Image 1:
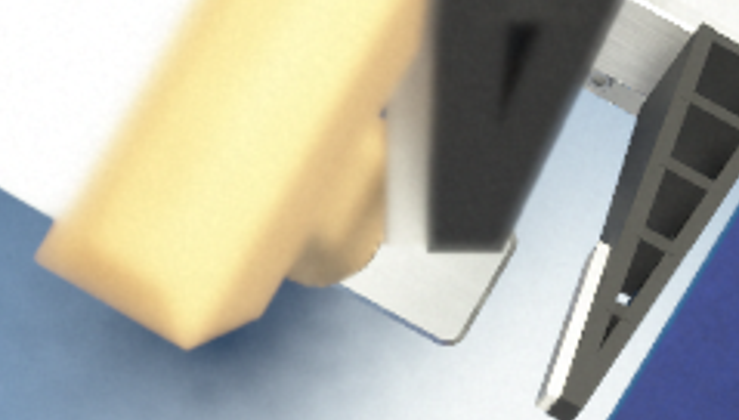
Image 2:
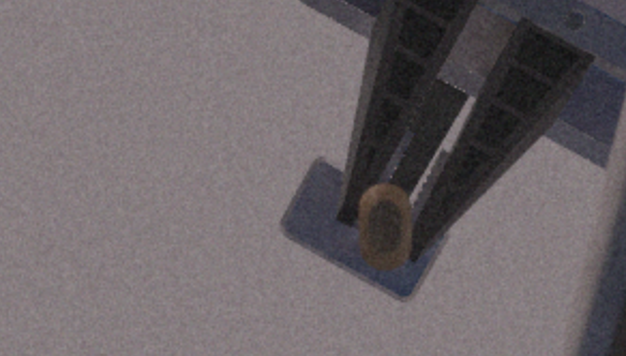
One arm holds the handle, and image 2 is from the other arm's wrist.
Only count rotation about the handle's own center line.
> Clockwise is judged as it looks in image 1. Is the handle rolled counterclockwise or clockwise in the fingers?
Clockwise

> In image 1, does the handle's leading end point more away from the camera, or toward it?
Away

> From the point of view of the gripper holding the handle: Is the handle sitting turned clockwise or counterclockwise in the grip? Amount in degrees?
Clockwise, 30 degrees
